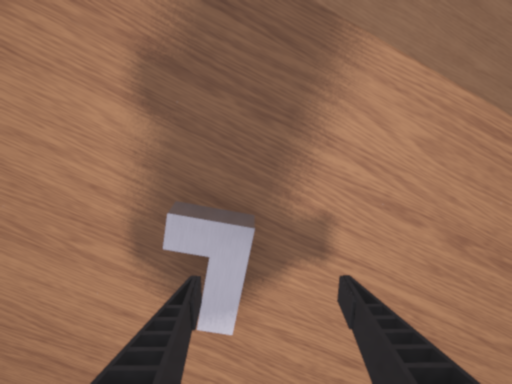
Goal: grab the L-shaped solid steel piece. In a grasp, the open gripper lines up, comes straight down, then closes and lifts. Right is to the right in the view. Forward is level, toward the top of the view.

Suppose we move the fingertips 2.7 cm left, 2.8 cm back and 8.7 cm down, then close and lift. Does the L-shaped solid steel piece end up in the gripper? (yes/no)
yes

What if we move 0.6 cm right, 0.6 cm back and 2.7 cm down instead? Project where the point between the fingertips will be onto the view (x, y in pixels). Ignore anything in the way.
(277, 270)

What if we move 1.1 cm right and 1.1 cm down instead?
(288, 276)

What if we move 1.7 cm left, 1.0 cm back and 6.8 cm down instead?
(239, 245)

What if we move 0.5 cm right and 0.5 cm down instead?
(279, 282)
